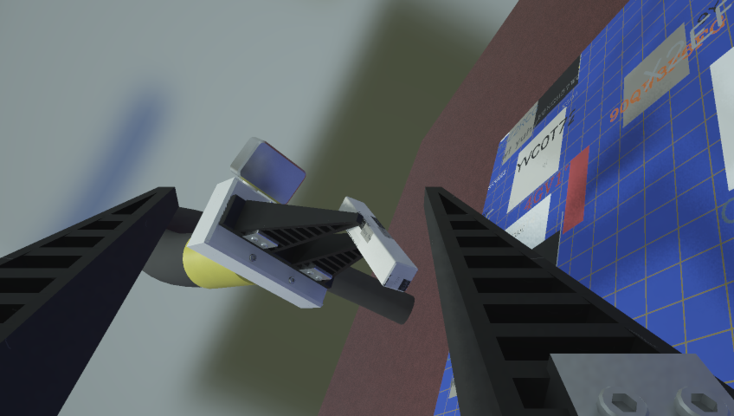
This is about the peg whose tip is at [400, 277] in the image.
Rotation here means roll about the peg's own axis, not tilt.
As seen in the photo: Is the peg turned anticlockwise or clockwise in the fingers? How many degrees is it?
Anticlockwise, 15.0 degrees
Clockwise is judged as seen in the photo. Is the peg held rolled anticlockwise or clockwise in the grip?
Anticlockwise
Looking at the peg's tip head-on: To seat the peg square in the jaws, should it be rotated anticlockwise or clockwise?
Clockwise
